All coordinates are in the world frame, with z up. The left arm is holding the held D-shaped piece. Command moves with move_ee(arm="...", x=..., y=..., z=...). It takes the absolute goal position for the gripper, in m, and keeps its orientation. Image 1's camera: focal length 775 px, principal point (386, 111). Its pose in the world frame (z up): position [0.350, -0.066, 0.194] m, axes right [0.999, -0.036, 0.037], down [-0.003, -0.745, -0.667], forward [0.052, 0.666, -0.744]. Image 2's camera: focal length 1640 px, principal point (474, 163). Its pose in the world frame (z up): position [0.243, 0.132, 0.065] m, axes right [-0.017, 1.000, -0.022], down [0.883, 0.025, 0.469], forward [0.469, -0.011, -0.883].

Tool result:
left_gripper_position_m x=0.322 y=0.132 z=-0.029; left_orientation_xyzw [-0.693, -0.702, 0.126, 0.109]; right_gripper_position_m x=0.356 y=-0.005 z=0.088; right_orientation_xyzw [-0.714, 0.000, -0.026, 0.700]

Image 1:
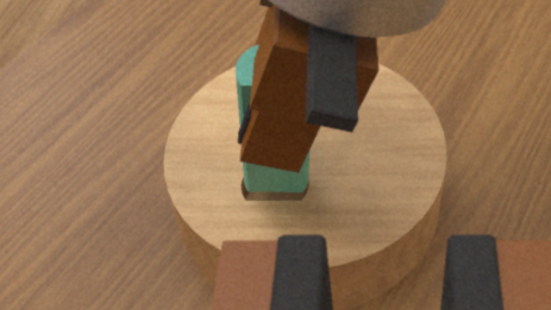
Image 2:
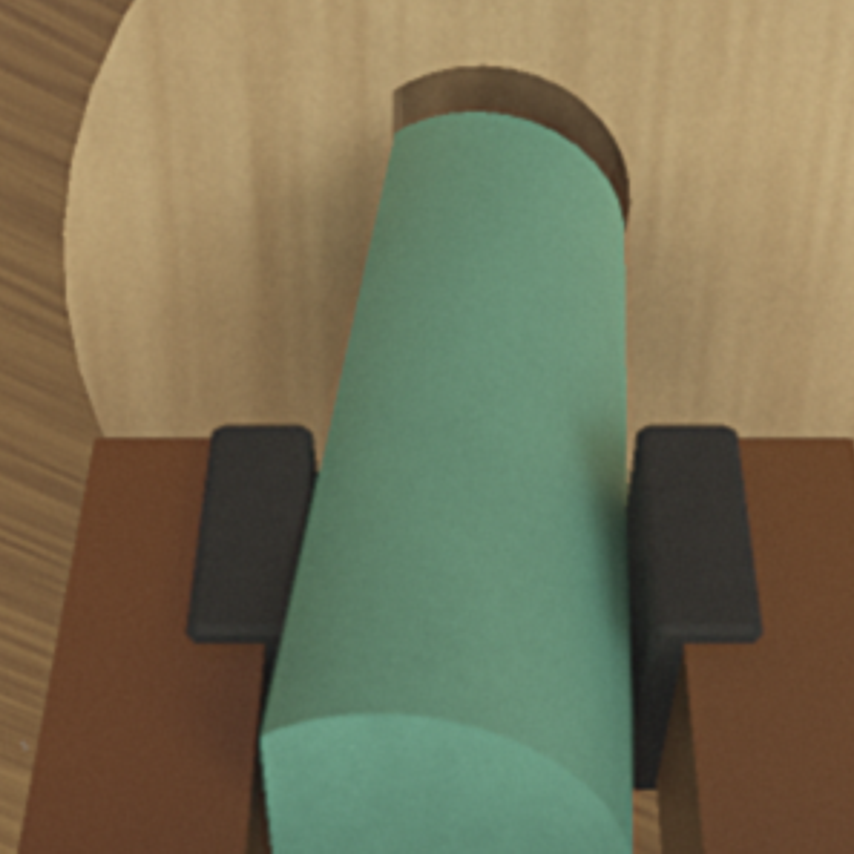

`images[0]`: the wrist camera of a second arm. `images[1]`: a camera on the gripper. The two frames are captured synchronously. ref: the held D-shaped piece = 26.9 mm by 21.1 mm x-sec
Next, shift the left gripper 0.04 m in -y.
move_ee(arm="left", x=0.322, y=0.092, z=-0.029)
